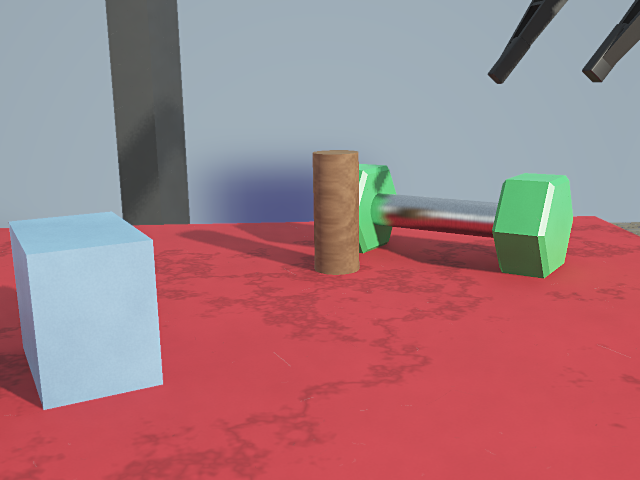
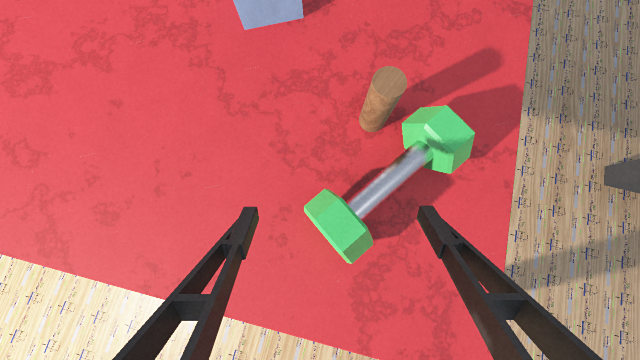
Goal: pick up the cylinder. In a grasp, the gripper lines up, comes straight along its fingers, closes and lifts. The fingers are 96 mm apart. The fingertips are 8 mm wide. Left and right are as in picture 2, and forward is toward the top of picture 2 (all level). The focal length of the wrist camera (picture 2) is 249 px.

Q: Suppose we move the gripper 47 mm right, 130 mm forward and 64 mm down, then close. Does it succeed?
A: Yes.
